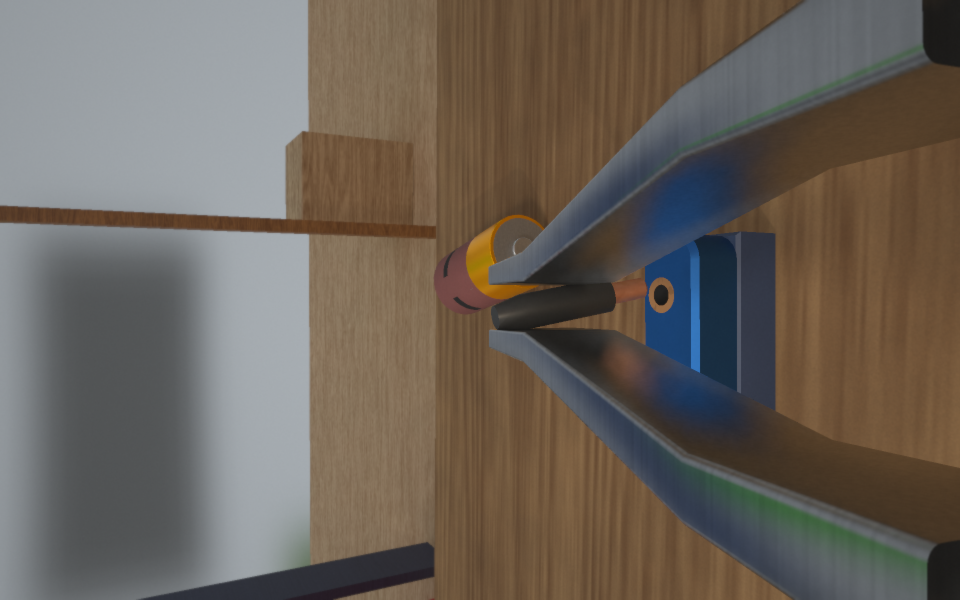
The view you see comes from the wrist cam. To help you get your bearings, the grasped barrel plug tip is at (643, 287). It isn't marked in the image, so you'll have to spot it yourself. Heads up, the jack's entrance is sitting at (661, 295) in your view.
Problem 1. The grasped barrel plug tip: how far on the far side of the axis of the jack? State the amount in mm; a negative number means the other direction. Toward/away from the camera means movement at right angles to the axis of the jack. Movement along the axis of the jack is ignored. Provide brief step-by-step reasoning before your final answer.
Tip at (643, 287), jack at (661, 295)
Gap along the axis ≈ 12.5 mm
Pushed straight in, it lands at (678, 287)
Its miss has a component of 17.4 px towards the camera
Scale that way ≈ 2.6 px/mm
Offset = 17.4 / 2.6 = 6.7 mm
Answer: -6.7

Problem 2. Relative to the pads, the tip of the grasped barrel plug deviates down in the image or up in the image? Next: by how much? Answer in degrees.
10° up

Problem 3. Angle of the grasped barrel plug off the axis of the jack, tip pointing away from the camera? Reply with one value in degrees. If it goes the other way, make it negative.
-11

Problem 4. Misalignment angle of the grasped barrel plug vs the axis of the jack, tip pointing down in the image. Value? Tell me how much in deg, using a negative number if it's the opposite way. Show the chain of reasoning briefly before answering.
Tip at (643, 287)
30 mm back along its center line: (540, 308)
If it were straight, that would be at (549, 287)
The difference has a component of 21.1 px down in the image
At about 4.02 px/mm, that's 21.1 / 4.02 = 5.2 mm
Its back end leans asin(5.2 / 30) = 10° that way, so its tip points up in the image
Answer: -10

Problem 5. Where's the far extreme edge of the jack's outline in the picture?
(653, 295)

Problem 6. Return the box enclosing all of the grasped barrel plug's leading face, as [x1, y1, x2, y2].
[639, 280, 647, 294]

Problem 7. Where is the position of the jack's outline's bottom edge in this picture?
(661, 305)

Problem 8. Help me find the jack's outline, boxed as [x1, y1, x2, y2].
[653, 284, 668, 305]

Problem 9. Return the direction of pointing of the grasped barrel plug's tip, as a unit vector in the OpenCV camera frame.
[0.94, -0.19, 0.28]

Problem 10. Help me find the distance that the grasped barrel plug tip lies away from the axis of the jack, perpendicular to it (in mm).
7.1
